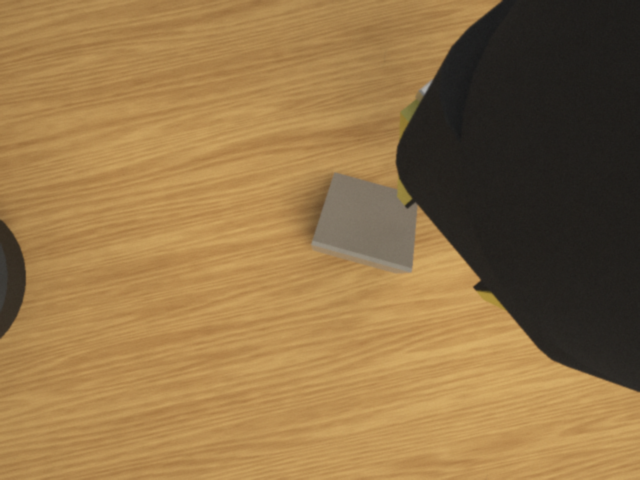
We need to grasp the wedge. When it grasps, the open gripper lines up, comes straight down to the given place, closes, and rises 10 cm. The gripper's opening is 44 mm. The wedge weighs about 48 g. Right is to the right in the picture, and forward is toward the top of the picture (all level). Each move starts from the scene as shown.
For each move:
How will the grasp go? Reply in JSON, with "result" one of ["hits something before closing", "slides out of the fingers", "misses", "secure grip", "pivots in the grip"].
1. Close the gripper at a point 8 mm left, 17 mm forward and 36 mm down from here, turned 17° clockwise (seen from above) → {"result": "slides out of the fingers"}
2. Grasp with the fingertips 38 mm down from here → {"result": "hits something before closing"}
